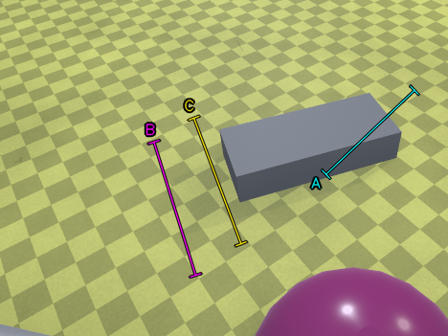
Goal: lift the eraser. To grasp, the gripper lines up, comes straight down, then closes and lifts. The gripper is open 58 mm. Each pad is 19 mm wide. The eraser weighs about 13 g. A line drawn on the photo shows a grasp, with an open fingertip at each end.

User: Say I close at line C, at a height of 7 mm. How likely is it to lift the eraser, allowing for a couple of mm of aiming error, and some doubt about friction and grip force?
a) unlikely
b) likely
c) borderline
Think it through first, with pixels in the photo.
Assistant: Open fingertips: (193, 118) and (241, 243)
Way in: clear.
The fingers overlap it by 5 mm from their tips.
Width at the pads: 22 mm
Once gripped, the pads press on it head-on.
Weight: about 13 g
Center of mass: (309, 143), 28 mm horizontally from the middle of where it's gripped
The pads can hold that.
Answer: b
